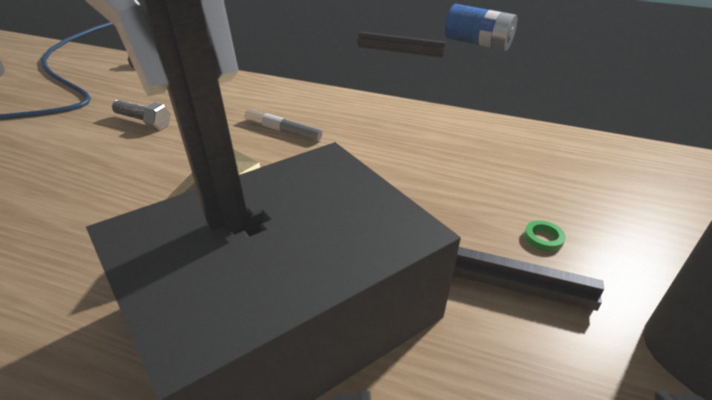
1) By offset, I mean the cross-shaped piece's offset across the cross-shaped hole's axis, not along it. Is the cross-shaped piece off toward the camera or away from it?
toward
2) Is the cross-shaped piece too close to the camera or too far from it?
Too close
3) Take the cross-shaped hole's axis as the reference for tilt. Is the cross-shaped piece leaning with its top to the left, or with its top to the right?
Top to the left
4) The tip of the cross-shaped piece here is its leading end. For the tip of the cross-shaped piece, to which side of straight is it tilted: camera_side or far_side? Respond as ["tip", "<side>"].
["tip", "far_side"]
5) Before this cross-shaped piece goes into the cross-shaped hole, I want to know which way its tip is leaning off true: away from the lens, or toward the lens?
Away from the lens
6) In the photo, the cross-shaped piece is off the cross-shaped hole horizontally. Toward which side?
The left side
